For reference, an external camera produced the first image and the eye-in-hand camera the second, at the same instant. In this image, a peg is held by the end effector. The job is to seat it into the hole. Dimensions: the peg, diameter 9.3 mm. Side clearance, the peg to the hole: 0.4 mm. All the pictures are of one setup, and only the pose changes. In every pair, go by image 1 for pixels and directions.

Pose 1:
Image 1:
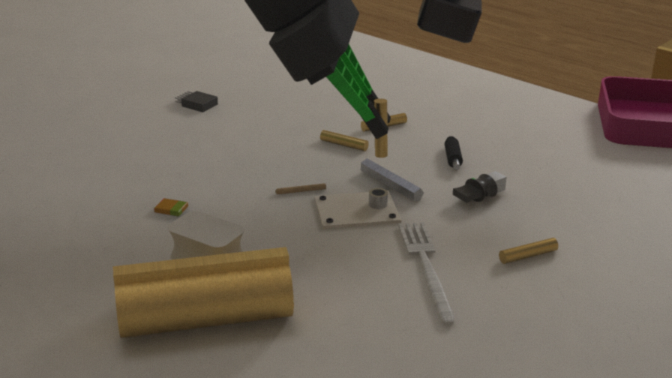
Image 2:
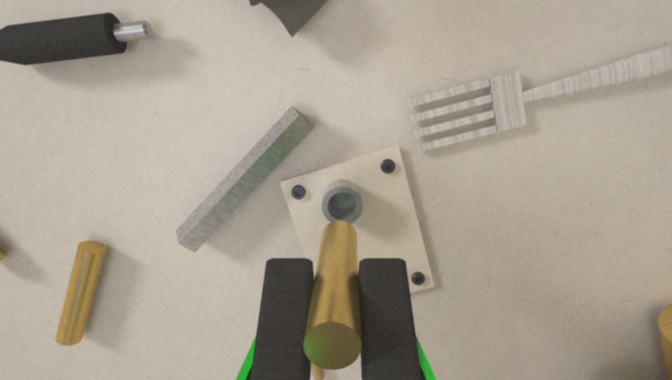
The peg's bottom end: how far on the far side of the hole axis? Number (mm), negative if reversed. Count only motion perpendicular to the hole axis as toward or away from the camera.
+1.1
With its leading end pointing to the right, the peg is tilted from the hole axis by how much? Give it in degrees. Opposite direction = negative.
+2
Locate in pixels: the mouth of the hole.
(378, 192)

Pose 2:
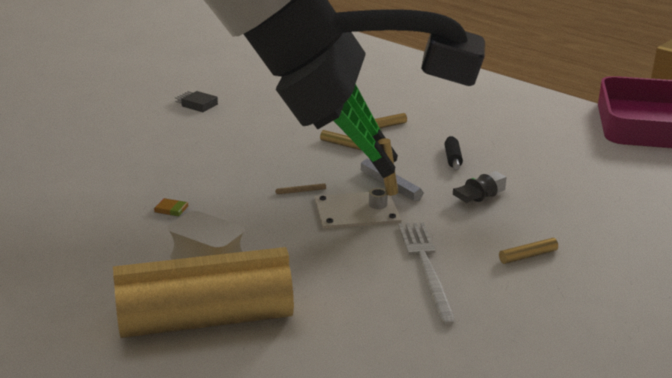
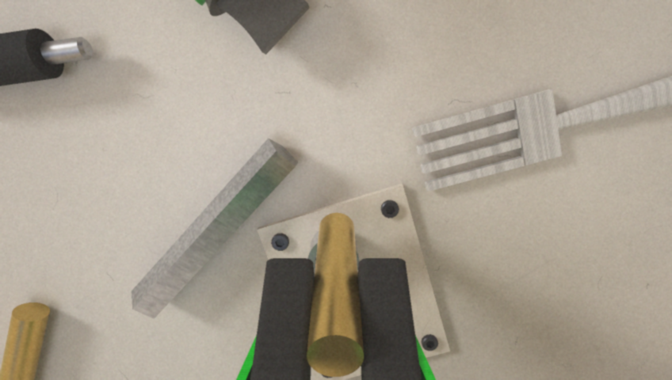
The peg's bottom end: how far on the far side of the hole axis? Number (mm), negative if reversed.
-1.7
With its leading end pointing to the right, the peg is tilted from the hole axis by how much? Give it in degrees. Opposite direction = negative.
+10
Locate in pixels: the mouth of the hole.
(378, 192)

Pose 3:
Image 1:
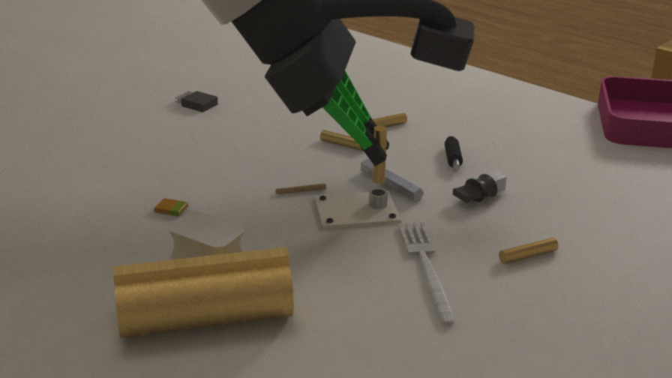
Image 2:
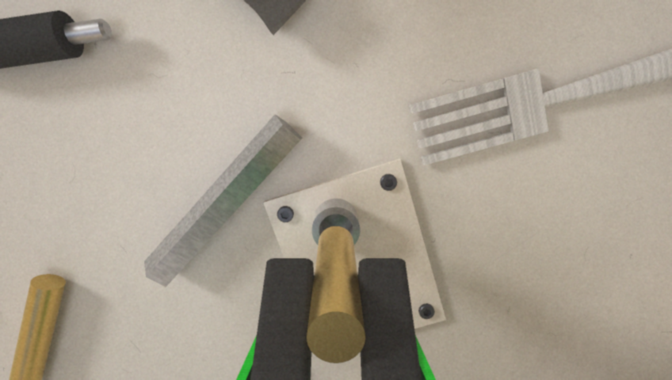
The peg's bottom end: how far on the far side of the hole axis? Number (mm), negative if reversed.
0.0
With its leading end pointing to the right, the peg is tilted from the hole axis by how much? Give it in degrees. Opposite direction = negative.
0
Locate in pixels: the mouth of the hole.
(378, 192)

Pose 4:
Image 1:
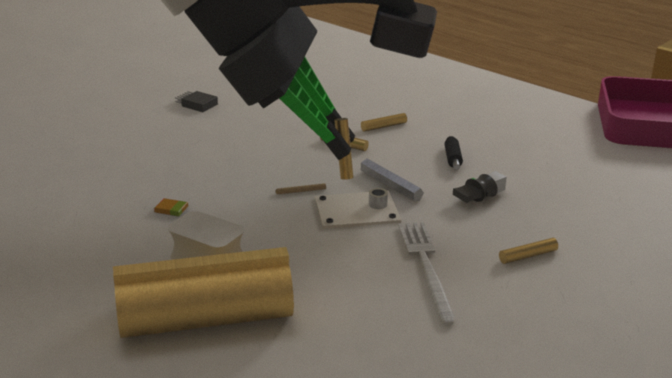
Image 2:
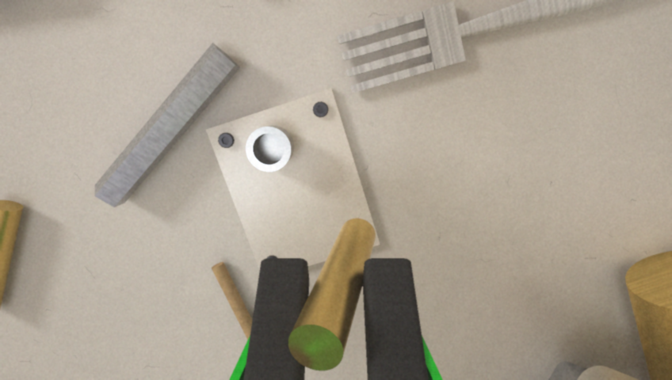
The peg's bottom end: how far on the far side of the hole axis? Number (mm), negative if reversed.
-24.6
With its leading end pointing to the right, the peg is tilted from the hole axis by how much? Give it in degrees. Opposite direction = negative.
+7
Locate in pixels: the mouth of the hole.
(378, 192)

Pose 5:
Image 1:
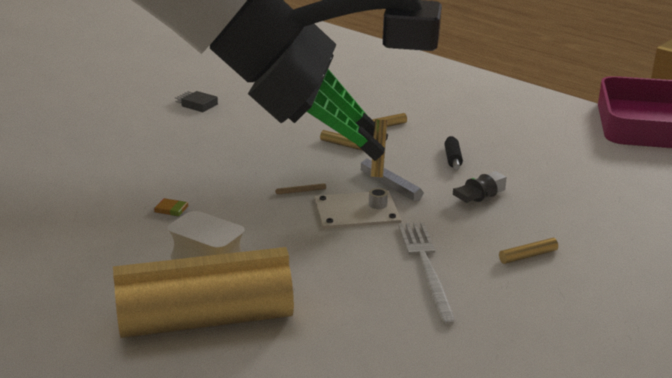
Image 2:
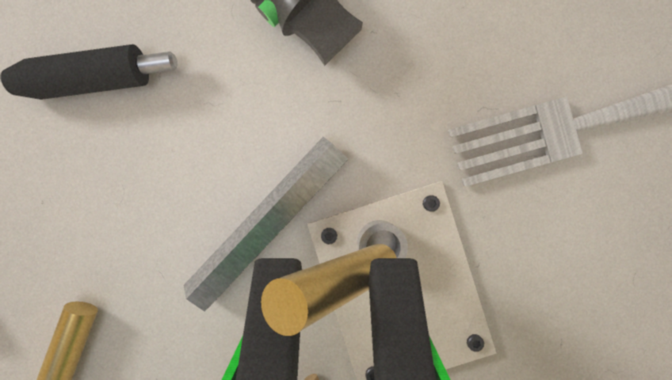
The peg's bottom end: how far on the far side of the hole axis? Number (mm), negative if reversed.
+2.4
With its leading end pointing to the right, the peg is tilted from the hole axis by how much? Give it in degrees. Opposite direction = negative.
-2
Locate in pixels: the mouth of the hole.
(378, 192)

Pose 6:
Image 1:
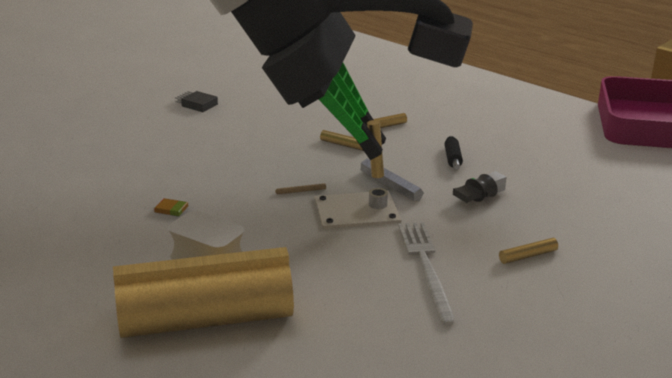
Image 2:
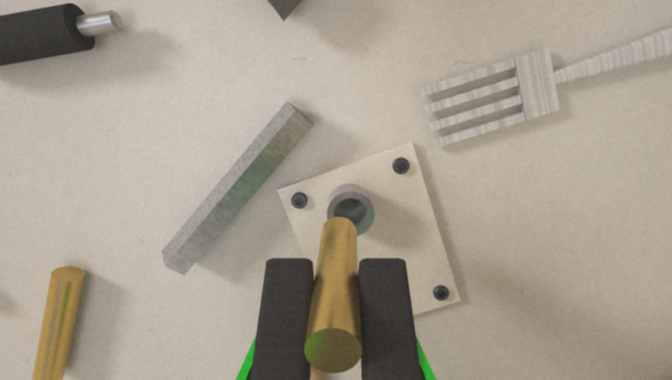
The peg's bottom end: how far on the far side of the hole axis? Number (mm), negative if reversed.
+3.6
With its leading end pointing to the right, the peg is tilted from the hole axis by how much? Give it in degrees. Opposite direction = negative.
+6
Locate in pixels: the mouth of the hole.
(378, 192)
